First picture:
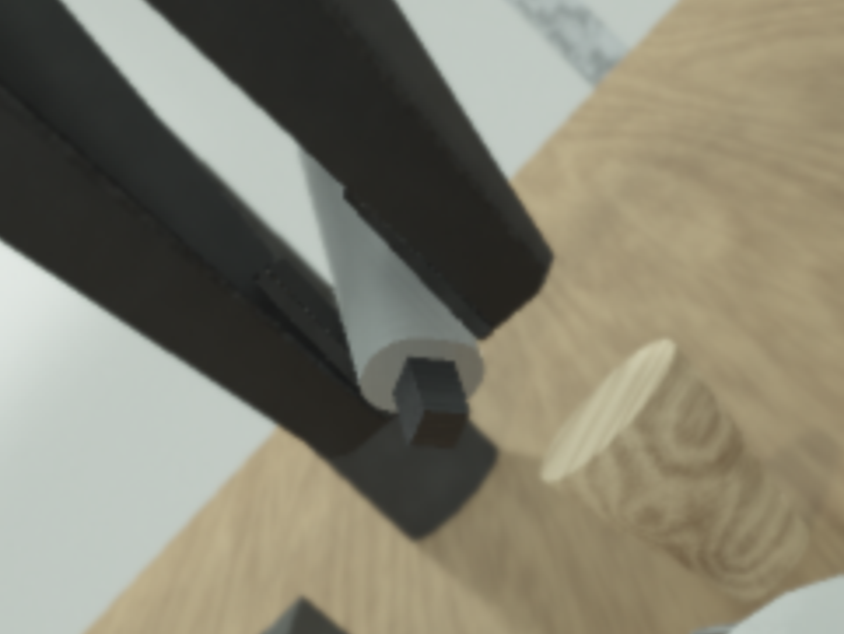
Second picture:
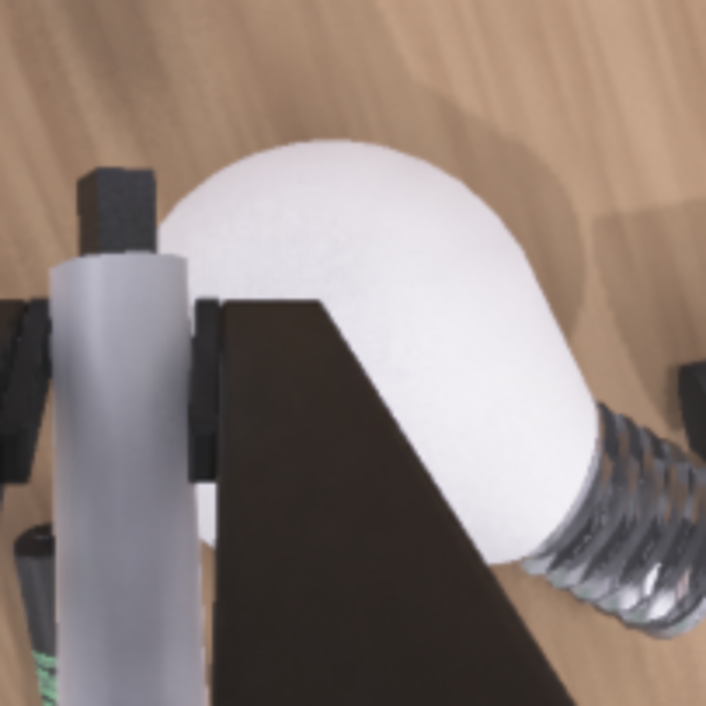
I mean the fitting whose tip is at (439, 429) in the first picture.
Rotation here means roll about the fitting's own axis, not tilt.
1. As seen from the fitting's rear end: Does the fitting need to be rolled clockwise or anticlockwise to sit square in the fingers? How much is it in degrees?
anticlockwise, 24.5°
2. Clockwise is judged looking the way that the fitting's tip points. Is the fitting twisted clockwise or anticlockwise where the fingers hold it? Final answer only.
clockwise
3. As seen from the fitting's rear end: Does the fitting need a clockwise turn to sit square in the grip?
no
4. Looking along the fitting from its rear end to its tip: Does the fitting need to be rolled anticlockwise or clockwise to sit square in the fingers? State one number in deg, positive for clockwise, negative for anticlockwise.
-24.5
